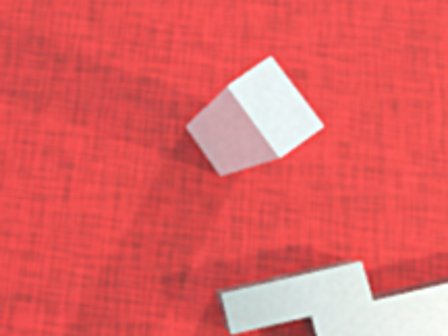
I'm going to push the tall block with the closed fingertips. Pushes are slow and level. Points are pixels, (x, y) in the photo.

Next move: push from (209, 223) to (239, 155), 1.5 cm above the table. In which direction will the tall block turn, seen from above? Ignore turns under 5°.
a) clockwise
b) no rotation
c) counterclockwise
c

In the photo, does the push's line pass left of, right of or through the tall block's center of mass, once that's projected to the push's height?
Right of it

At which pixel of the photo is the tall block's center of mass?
(241, 126)

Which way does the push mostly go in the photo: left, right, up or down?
up
